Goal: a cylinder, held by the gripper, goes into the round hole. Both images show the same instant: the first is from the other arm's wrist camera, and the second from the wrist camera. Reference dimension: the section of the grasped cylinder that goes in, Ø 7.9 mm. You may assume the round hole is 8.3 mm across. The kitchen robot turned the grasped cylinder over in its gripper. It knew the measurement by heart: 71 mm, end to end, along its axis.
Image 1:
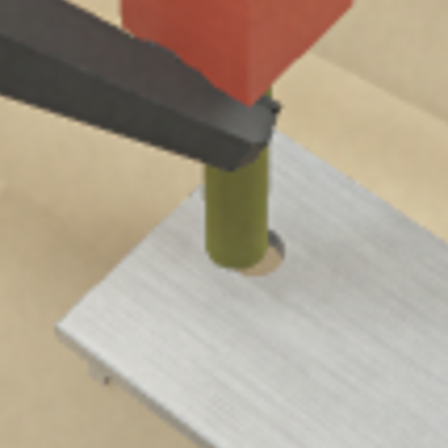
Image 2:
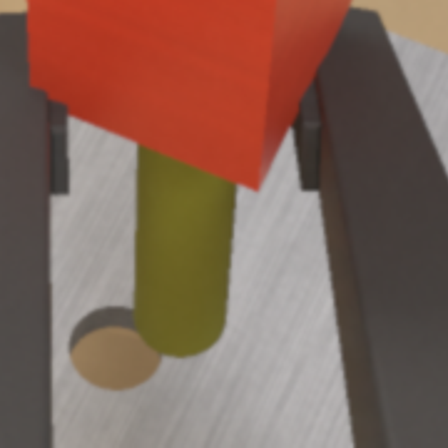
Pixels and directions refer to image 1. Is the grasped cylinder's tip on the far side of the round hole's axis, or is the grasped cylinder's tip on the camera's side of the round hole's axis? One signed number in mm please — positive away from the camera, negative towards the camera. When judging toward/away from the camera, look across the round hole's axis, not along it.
-4.8
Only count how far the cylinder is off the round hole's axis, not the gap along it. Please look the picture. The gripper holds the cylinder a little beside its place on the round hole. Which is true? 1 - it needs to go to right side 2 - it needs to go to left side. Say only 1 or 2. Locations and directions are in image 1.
1
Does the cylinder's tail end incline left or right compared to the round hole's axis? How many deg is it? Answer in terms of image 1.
Left, 2°
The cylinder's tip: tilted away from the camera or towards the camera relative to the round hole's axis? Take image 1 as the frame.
Towards
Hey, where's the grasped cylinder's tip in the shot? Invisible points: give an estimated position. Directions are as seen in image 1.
[236, 247]
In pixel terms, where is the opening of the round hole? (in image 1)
[253, 250]
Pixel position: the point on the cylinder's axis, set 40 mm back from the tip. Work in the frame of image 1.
[236, 32]
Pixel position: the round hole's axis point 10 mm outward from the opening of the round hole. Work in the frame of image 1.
[257, 207]
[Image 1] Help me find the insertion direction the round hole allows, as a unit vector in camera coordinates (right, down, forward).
[0.01, 0.50, 0.87]
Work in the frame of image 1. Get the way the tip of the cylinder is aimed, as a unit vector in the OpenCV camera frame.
[0.05, 0.52, 0.85]
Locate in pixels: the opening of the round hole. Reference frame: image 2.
[115, 347]
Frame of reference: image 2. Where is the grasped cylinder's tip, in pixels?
[179, 318]
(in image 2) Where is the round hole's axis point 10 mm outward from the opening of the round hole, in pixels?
[119, 289]
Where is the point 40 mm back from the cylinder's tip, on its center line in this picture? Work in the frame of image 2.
[192, 66]
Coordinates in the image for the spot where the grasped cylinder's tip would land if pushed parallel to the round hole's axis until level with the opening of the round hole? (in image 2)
[175, 362]
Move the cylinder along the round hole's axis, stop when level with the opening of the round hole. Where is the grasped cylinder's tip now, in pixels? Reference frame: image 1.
[234, 280]
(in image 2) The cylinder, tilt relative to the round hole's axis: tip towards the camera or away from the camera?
Away
